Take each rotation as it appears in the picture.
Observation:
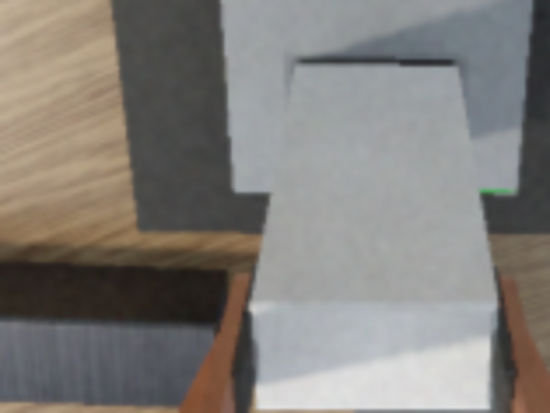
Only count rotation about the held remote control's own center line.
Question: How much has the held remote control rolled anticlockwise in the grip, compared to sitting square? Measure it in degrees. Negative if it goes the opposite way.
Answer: 0.0
